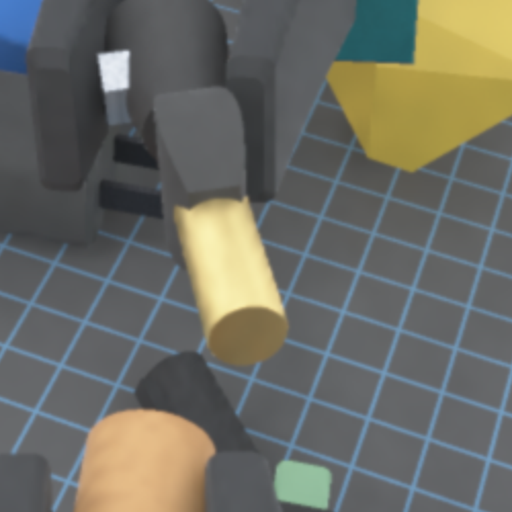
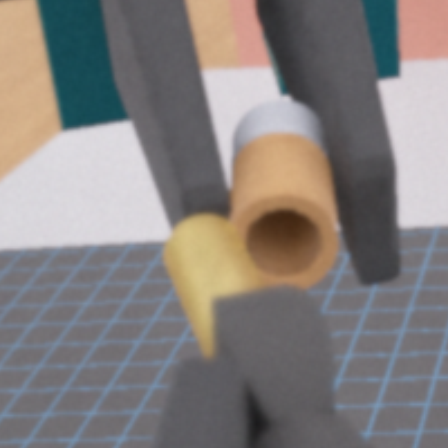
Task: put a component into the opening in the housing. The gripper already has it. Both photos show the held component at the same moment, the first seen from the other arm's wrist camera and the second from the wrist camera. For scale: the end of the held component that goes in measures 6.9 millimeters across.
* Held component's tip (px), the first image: (248,336)
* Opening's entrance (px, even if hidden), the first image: (151,450)
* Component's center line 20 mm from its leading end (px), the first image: (206,192)
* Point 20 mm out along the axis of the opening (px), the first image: (177,272)
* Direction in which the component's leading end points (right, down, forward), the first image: [0.15, 0.61, -0.77]
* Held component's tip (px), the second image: (200,247)
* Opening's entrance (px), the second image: (283,244)
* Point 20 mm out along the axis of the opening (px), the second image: (287,353)
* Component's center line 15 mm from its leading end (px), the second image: (246,342)
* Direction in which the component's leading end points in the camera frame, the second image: [-0.33, -0.44, 0.83]
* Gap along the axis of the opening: 8.8 mm
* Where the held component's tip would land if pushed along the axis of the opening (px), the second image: (204,205)
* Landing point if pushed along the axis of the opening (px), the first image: (240,420)
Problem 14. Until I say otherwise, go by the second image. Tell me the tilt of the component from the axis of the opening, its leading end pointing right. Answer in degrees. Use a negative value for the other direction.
-16
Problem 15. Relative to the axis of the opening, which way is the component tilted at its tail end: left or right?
Right
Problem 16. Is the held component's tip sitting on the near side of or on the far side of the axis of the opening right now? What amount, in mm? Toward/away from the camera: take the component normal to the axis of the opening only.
Near side, 4.0 mm
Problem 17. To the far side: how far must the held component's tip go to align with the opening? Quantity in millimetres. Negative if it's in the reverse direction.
4.0
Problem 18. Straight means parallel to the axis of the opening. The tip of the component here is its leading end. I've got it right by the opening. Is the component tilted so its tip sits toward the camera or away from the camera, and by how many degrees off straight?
Tip toward the camera, 5°
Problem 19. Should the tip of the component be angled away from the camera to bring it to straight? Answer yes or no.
yes
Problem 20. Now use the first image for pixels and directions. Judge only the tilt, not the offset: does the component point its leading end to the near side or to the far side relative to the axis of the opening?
Near side
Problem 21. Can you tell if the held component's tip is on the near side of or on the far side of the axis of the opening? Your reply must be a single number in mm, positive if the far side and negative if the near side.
-5.3
